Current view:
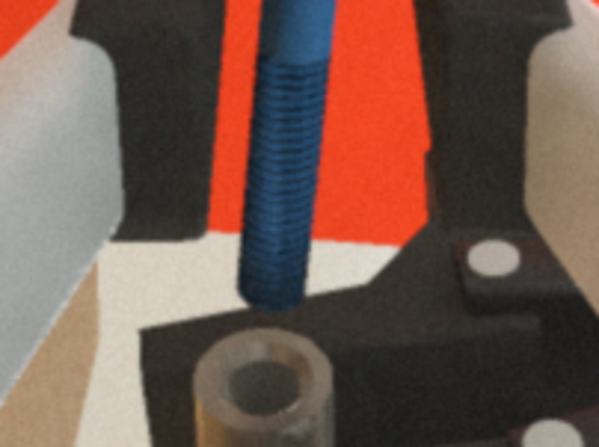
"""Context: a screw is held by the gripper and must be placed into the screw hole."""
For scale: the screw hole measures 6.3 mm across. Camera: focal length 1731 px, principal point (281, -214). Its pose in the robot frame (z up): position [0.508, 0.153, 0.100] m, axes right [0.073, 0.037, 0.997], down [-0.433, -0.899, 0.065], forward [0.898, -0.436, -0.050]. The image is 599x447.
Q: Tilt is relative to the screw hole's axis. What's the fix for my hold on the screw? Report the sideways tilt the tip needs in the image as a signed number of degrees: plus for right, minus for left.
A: 6°

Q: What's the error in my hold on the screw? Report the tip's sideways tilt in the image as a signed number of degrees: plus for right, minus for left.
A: -6°

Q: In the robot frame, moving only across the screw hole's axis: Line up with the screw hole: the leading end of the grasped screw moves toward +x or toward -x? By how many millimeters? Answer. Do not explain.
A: 4.1 mm -x

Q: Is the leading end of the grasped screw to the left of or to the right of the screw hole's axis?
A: Right

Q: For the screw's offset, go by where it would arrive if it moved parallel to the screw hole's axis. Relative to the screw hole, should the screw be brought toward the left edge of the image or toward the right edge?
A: It should be brought toward the left edge.

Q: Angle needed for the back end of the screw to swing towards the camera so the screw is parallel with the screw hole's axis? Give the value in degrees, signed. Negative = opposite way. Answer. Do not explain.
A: 3

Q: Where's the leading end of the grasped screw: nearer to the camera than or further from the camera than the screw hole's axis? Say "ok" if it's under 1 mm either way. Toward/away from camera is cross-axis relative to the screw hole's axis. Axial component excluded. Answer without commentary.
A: Further

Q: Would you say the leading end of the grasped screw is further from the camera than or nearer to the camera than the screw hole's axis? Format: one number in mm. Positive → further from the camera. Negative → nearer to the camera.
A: 4.1

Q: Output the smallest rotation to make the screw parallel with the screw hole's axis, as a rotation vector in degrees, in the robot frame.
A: [-6, 0, 3]

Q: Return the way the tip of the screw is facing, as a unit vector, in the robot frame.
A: [-0.06, -1.00, -0.04]

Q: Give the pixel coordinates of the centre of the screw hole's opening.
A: (263, 378)

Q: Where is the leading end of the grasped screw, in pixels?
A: (270, 290)

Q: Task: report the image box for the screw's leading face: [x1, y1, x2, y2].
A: [236, 267, 305, 314]

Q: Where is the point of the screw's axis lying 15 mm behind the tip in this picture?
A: (285, 137)

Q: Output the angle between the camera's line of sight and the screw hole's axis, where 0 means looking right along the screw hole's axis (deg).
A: 46

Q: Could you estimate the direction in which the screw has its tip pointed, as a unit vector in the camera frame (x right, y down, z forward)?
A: [-0.08, 0.92, 0.38]

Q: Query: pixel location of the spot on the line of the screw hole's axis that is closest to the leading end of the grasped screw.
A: (261, 326)

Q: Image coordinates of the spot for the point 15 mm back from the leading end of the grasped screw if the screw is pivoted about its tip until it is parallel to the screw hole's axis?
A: (265, 142)

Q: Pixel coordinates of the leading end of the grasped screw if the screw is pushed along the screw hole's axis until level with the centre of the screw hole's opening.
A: (272, 341)
